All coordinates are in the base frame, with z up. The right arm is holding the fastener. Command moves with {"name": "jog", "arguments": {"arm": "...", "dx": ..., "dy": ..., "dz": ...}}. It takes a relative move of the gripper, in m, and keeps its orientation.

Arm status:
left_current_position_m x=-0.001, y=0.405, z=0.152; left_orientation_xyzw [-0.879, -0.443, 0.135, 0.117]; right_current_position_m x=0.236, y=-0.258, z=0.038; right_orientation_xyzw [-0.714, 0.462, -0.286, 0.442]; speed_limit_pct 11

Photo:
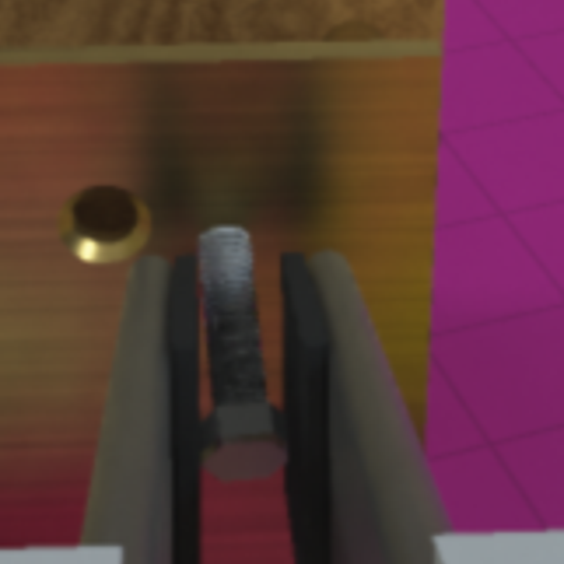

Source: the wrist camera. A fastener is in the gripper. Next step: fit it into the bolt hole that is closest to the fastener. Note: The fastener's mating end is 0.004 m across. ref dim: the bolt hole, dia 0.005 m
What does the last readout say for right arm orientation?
[-0.714, 0.462, -0.286, 0.442]
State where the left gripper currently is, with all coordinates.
x=-0.001, y=0.405, z=0.152
